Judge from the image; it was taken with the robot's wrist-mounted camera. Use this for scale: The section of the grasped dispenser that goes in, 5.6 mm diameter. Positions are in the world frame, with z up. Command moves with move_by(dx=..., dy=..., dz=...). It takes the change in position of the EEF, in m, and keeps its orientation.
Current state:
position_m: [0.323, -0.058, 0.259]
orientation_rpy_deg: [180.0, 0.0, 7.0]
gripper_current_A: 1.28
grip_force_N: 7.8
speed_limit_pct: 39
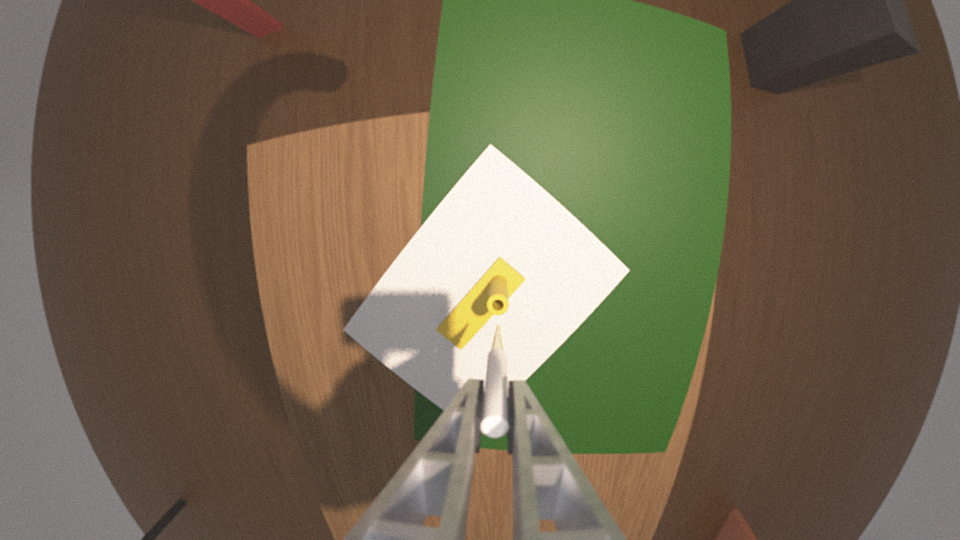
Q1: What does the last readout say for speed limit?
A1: 39%
